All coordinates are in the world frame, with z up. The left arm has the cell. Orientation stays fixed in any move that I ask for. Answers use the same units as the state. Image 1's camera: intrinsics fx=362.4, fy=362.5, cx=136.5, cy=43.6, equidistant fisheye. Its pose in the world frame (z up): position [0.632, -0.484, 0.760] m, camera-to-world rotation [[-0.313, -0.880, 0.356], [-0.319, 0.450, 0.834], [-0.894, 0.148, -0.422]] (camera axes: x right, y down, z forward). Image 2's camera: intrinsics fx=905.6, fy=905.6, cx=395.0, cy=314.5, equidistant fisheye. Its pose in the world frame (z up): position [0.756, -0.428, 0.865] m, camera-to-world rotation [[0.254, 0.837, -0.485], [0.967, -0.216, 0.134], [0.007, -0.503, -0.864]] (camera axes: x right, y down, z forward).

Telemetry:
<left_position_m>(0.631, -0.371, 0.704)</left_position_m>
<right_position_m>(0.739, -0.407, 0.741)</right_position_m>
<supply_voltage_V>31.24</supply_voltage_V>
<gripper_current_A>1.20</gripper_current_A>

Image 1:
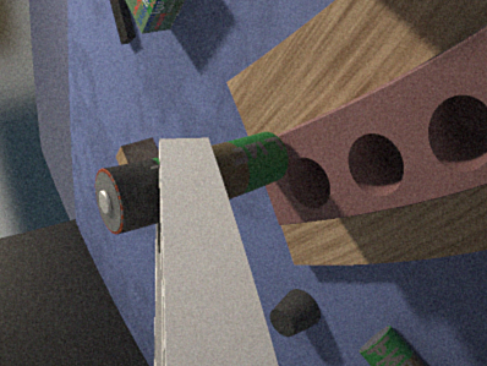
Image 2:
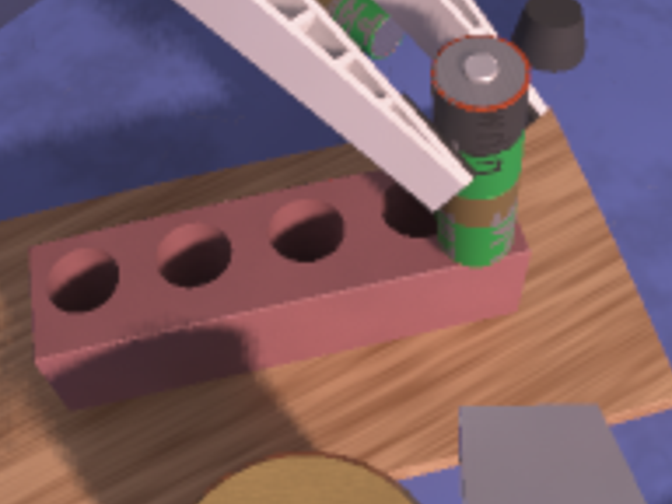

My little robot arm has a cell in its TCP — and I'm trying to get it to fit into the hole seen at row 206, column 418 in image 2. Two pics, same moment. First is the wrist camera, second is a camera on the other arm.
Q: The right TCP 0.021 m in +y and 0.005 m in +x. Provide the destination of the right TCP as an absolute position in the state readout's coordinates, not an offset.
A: (0.744, -0.386, 0.741)

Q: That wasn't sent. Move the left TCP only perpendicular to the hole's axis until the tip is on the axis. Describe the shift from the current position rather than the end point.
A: (-0.016, -0.012, 0.000)
